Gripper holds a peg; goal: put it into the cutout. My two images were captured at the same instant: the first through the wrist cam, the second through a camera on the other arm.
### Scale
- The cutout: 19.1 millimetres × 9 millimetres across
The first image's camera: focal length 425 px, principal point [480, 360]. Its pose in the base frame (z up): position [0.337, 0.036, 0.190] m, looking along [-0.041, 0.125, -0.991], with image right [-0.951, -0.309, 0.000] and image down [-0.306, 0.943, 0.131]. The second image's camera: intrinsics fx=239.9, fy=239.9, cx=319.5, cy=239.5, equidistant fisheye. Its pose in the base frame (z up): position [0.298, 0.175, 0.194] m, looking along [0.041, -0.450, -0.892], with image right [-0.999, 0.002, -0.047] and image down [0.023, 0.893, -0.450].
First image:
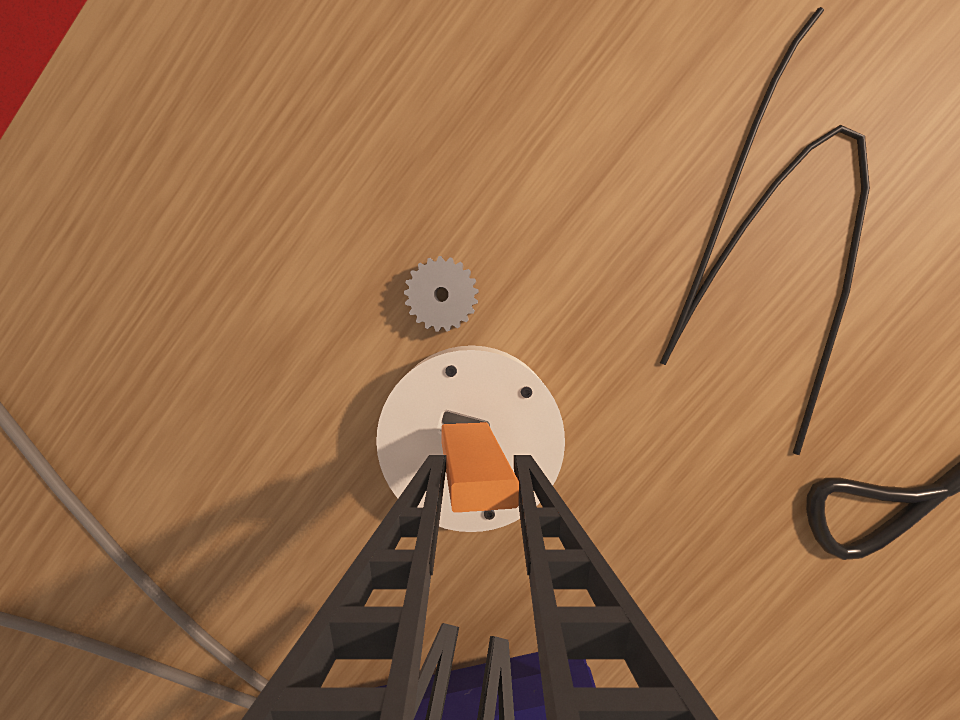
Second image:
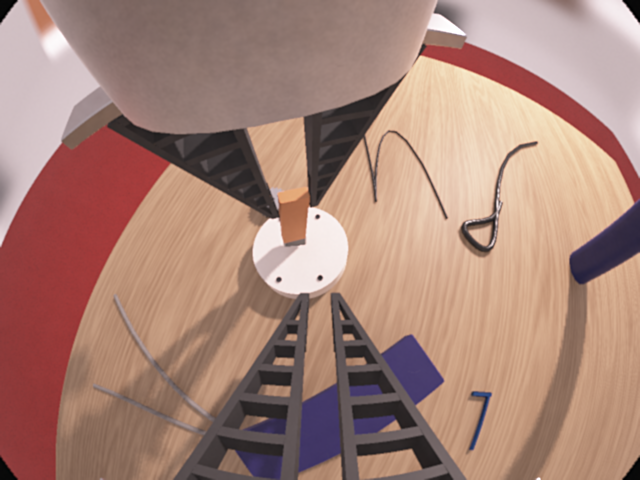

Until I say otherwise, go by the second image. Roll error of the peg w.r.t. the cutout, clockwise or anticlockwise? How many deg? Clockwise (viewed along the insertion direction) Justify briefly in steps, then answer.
Across its tip, its midline runs from [282, 238] to [304, 233]
Matched to the cutout, that would run from [281, 235] to [305, 236]
So it's rolled about 16° anticlockwise
Final answer: Anticlockwise, 16°

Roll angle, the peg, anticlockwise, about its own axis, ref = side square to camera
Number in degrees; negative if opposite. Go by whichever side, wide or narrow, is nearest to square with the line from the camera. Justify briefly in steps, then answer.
Across its tip, its midline runs from [282, 238] to [304, 233]
Square to the camera, that would run from [281, 236] to [305, 236]
So it's rolled about 15° anticlockwise
Final answer: 15

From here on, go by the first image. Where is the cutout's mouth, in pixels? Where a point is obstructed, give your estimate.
[463, 427]

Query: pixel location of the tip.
[465, 433]

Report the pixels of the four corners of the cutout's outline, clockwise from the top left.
[444, 411], [488, 423], [482, 443], [438, 431]

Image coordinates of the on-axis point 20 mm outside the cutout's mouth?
[461, 443]

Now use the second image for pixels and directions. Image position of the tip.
[293, 236]

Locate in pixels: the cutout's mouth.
[293, 240]

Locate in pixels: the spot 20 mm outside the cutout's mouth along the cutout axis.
[289, 228]

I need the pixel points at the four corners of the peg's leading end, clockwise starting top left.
[280, 234], [303, 228], [306, 238], [283, 243]

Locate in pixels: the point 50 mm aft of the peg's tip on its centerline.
[293, 197]

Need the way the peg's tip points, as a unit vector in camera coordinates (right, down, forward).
[-0.10, 0.47, 0.88]

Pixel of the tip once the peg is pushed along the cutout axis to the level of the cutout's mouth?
[294, 240]

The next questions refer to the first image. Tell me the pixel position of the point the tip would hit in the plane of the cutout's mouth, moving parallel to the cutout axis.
[465, 428]
